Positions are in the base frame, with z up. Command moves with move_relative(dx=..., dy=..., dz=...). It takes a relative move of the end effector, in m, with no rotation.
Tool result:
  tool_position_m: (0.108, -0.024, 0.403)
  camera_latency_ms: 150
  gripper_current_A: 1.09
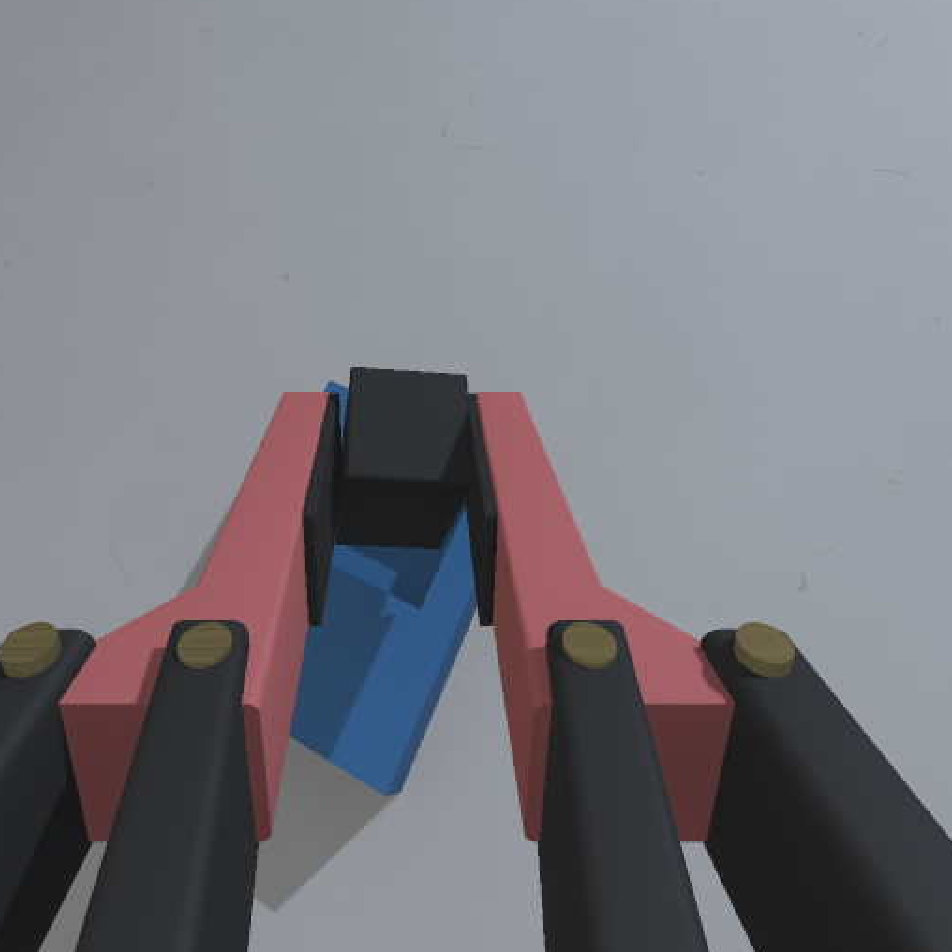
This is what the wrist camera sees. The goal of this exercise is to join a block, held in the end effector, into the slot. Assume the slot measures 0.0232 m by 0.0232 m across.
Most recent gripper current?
1.09 A
